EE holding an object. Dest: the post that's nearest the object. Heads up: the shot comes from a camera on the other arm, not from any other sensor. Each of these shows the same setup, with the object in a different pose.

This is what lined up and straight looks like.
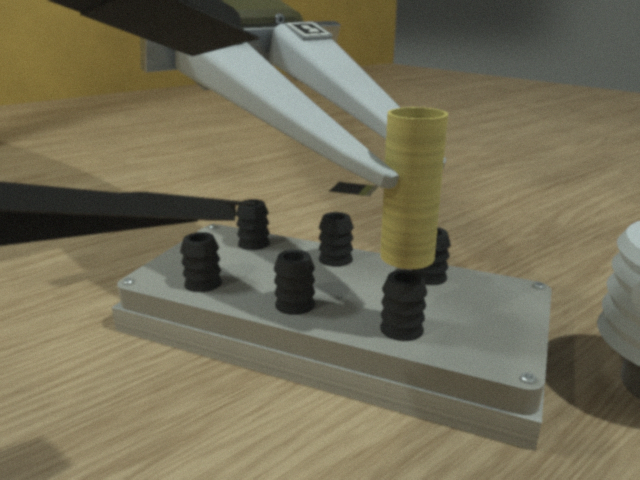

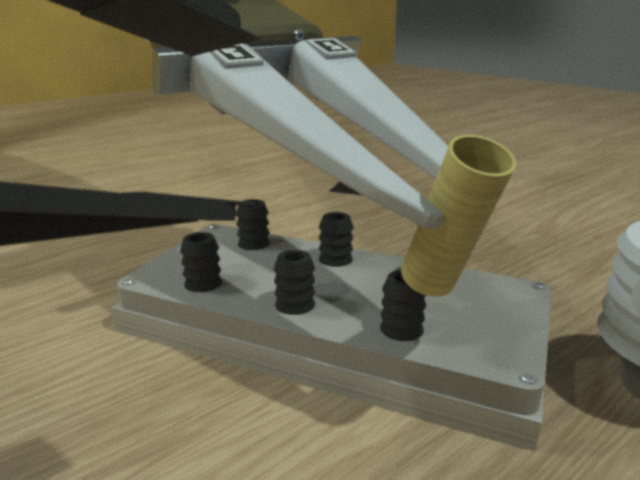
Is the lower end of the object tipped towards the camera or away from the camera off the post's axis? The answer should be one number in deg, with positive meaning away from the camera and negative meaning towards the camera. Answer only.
18
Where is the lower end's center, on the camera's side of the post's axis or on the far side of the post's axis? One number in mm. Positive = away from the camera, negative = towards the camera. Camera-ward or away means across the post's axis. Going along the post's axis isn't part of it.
-8.2
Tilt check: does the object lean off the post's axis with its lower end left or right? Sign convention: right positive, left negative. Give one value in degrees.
-13
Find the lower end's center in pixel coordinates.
(428, 275)
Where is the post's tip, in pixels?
(405, 277)

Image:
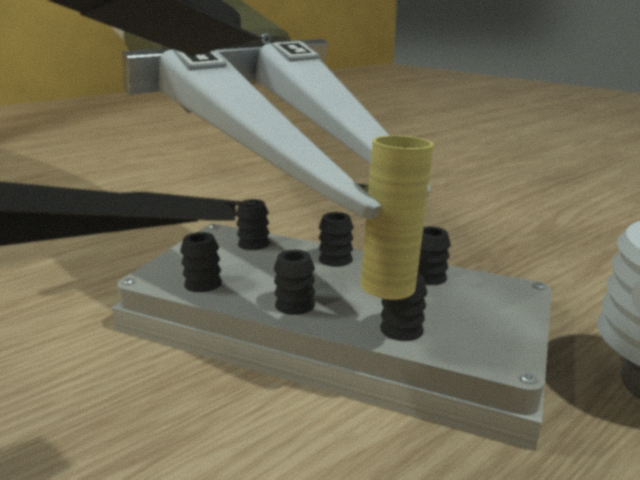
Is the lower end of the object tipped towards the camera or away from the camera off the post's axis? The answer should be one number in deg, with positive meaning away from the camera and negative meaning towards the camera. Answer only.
-2
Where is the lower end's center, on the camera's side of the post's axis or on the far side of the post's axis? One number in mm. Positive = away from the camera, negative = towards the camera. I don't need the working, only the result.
-9.2
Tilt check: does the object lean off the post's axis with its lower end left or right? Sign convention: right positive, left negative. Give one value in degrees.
-2
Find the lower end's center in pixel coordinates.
(387, 286)
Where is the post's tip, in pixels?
(405, 277)

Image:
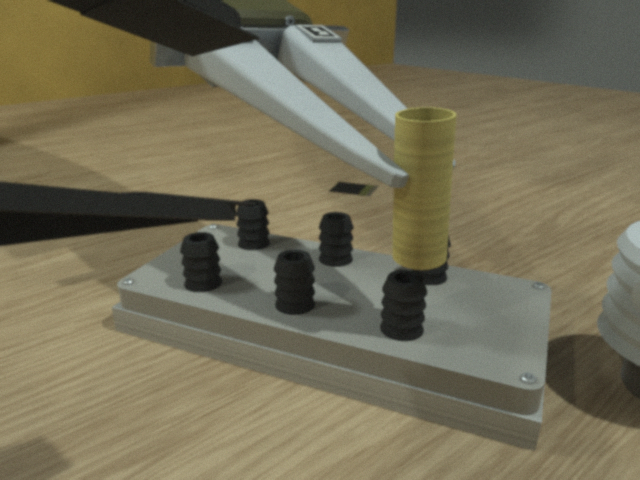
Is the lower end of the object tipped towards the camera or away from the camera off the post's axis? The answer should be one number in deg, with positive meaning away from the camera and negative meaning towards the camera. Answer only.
2
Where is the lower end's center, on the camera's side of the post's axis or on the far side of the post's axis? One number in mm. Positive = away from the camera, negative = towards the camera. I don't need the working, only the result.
1.1
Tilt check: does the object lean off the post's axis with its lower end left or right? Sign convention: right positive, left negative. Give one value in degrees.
2
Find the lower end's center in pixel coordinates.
(419, 256)
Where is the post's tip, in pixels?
(405, 277)

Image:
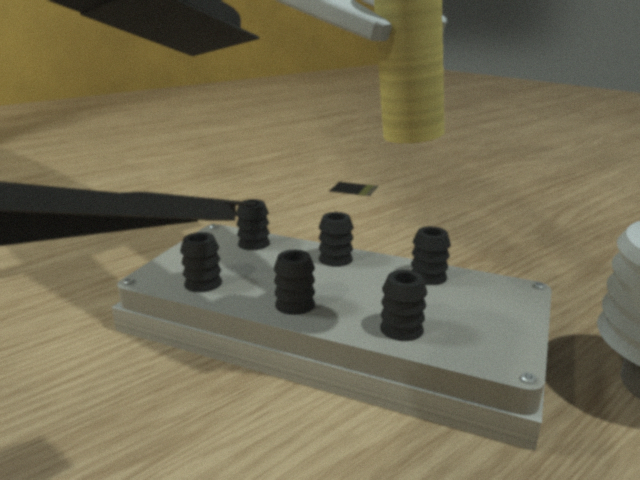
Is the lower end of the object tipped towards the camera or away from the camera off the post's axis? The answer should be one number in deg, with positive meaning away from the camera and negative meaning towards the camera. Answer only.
2
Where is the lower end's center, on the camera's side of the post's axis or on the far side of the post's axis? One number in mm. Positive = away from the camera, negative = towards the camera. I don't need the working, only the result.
-3.8
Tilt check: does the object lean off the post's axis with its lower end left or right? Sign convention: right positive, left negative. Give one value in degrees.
7
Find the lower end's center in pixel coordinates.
(413, 135)
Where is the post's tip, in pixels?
(405, 277)

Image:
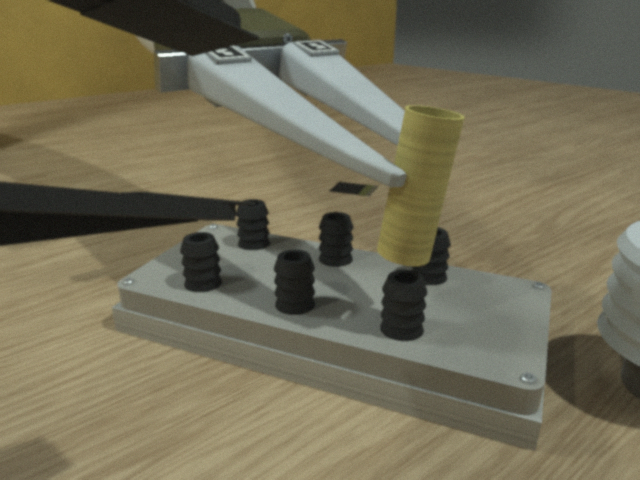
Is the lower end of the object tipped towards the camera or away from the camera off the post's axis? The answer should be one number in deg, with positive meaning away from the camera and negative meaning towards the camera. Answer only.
-2
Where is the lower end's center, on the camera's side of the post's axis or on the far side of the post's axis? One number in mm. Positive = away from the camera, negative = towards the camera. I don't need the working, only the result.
1.5
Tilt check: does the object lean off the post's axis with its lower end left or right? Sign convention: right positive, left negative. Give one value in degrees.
-8
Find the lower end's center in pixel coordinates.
(403, 254)
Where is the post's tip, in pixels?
(405, 277)

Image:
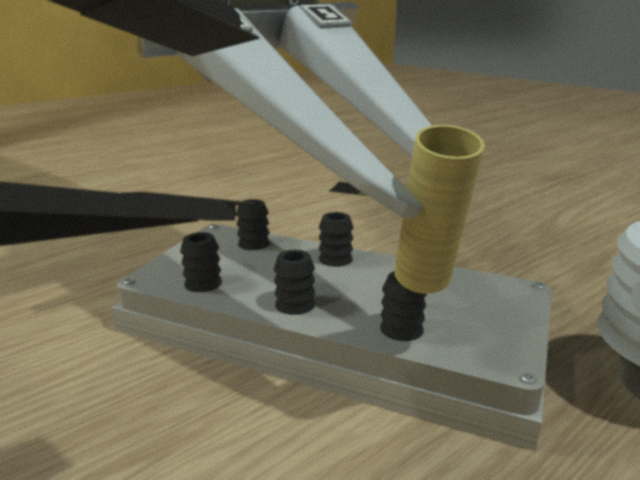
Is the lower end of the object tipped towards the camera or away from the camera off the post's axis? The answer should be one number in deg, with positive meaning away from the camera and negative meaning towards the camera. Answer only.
15
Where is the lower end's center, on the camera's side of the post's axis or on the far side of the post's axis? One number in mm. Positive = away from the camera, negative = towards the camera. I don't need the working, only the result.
-10.3
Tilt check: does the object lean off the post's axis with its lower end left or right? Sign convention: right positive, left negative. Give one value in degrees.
-5
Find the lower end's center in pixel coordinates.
(422, 274)
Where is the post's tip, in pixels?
(405, 277)

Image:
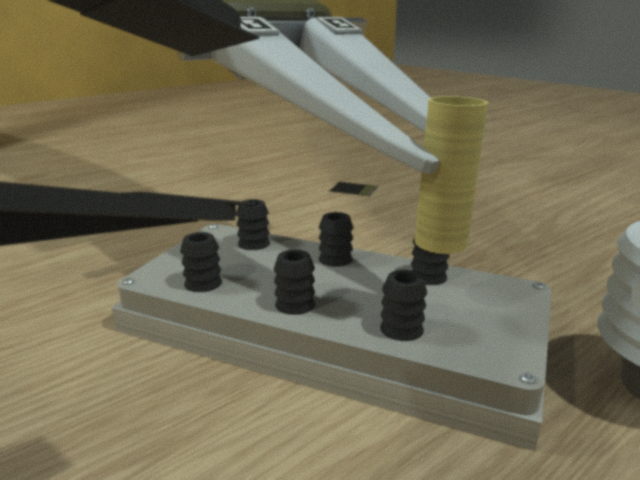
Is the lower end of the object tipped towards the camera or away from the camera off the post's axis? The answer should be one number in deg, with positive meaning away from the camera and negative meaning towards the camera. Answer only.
-1
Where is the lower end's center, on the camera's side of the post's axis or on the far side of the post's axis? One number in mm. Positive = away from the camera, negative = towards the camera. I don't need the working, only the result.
9.9
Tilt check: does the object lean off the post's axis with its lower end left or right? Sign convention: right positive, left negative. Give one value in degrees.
-1
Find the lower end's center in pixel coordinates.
(440, 243)
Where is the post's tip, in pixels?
(405, 277)
